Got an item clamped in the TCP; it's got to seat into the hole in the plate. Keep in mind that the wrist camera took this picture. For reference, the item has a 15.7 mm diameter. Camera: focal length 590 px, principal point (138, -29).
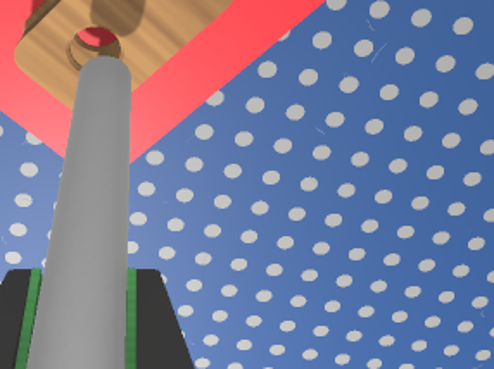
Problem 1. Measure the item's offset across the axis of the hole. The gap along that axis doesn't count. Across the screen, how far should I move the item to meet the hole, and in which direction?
3.9 mm to the left
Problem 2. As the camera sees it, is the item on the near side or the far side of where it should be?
the far side
